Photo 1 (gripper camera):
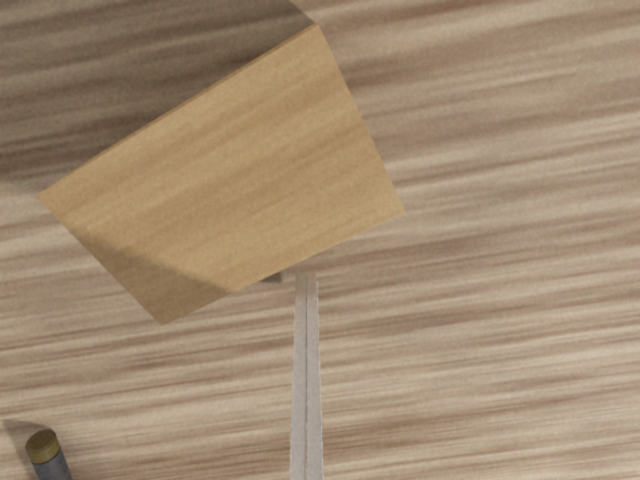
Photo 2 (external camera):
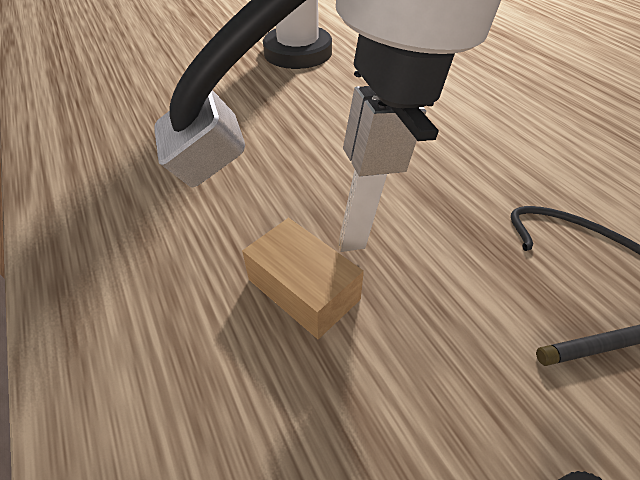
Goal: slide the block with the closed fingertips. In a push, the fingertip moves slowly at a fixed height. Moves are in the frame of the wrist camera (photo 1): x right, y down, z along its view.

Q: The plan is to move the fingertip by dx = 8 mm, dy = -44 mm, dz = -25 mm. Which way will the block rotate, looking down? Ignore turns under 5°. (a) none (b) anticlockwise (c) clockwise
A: b

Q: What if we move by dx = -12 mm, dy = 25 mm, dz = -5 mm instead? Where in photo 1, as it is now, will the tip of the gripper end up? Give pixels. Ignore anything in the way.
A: [267, 372]

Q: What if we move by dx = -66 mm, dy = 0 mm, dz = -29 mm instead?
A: [46, 309]

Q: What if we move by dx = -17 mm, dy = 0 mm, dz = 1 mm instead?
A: [257, 293]

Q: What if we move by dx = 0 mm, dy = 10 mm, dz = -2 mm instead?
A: [306, 326]
